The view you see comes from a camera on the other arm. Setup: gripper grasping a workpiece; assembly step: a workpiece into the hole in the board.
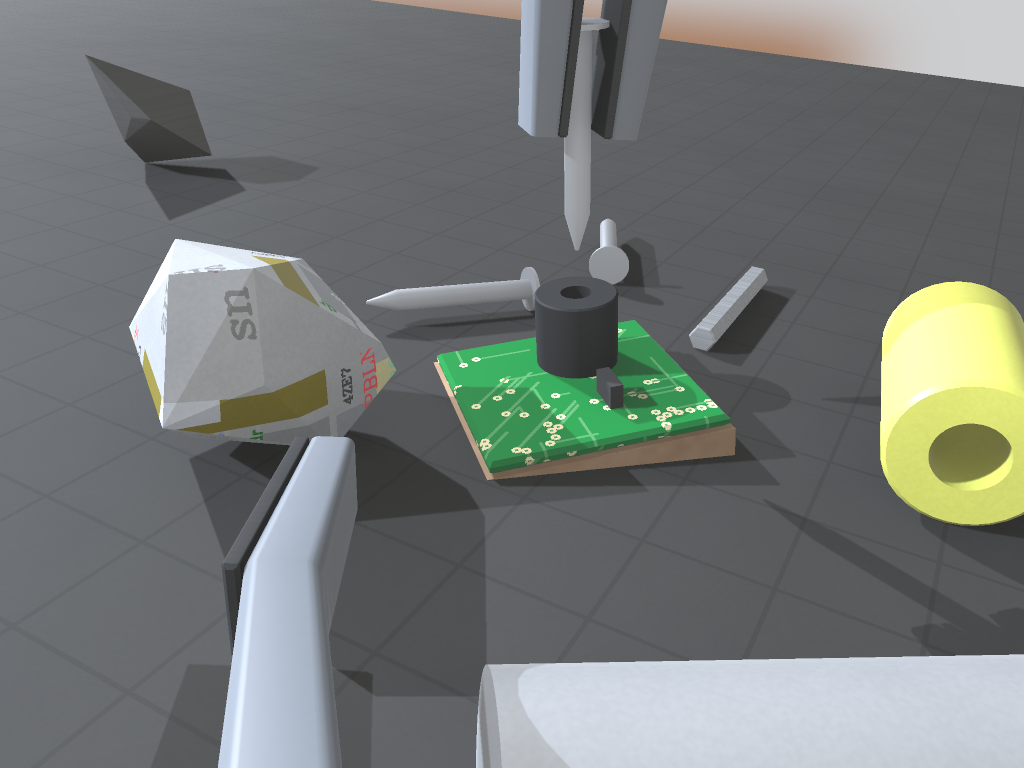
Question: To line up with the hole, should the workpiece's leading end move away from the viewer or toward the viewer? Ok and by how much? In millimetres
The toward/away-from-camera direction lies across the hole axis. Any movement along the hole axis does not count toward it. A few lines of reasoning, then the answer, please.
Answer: Leading end at (576, 249), hole at (576, 292)
Gap along the axis ≈ 10.3 mm
Pushed straight in, it lands at (577, 294)
Its miss has a component of 2.2 px toward the viewer
Scale that way ≈ 1.88 px/mm
Offset = 2.2 / 1.88 = 1.2 mm
Answer: Away, 1.2 mm

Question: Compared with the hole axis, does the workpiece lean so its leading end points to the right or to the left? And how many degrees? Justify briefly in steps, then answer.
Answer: Leading end at (576, 249)
30 mm back along its center line: (577, 104)
If it were straight, that would be at (574, 105)
The difference has a component of 3.1 px to the right
At about 5.11 px/mm, that's 3.1 / 5.11 = 0.6 mm
Its rear end leans asin(0.6 / 30) = 1° that way, so its leading end points to the left
Answer: Left, 1°

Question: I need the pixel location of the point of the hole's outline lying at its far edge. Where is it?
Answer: (575, 285)

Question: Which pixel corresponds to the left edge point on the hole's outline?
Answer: (560, 292)

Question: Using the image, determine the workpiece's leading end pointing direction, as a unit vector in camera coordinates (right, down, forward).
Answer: [0.03, 0.88, 0.47]

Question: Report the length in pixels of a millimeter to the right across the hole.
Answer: 4.6
